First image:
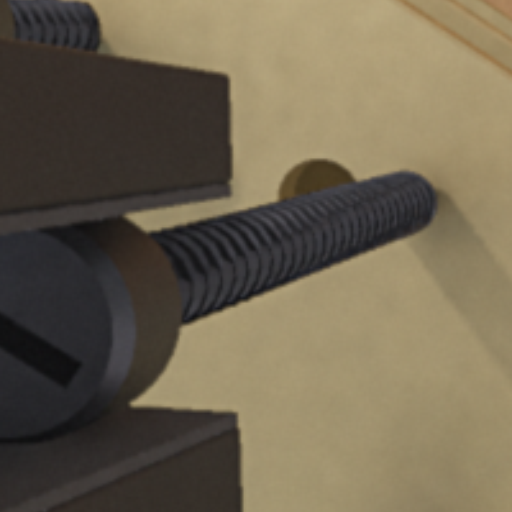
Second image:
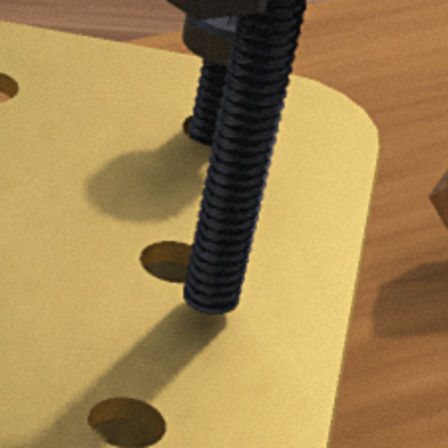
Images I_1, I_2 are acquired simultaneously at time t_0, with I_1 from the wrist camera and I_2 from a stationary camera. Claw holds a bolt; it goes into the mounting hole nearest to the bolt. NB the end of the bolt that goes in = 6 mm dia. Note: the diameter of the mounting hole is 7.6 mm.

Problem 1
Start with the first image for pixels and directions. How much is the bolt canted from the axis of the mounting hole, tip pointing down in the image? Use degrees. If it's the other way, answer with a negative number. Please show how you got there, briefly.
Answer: Tip at [406, 202]
30 mm back along its center line: [185, 273]
If it were straight, that would be at [185, 273]
The difference has a component of 0.0 px up in the image
At about 16.63 px/mm, that's 0.0 / 16.63 = 0.0 mm
Its rear end leans asin(0.0 / 30) = 0° that way
Final answer: 0
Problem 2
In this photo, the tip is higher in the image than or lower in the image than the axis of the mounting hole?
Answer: lower
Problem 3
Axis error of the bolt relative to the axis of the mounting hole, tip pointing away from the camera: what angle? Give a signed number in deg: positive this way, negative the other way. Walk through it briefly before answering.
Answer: Tip at [406, 202]
30 mm back along its center line: [185, 273]
If it were straight, that would be at [185, 273]
The difference has a component of 0.0 px farther from the camera
At about 16.84 px/mm, that's 0.0 / 16.84 = 0.0 mm
Its rear end leans asin(0.0 / 30) = 0° that way
Final answer: 0
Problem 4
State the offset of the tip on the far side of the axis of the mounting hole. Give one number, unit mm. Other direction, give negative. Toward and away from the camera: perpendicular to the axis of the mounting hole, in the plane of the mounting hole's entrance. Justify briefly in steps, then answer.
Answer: The first image: tip at [406, 202], mounting hole at [319, 199]
The second image: tip at [210, 299], mounting hole at [175, 261]
Let g be the gap along the axis, d the offset away from the first image's camera, and s the offset downward in the first image
s ≈ 2.5 mm
In the first image it looks -6.5 mm out along the axis: 0.48 g + 0.88 d - 0.02 s = -6.5
In the second image it looks -3.1 mm out along the axis: 0.81 g + 0.4 d - 0.42 s = -3.1
Solving: g = 1.5 mm, d = -8.1 mm
Final answer: -8.1
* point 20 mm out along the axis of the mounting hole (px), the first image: [170, 238]
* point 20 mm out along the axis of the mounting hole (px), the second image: [206, 100]
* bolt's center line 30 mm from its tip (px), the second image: [265, 41]
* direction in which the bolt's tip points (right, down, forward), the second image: [-0.03, 0.73, 0.68]
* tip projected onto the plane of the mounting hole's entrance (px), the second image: [208, 309]
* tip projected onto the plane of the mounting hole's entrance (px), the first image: [413, 200]
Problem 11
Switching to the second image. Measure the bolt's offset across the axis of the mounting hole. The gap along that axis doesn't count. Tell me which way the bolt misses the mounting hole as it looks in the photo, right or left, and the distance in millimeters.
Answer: Right, 4.4 millimeters
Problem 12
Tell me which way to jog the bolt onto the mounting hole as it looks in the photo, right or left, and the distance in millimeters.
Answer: Left, 4.4 millimeters
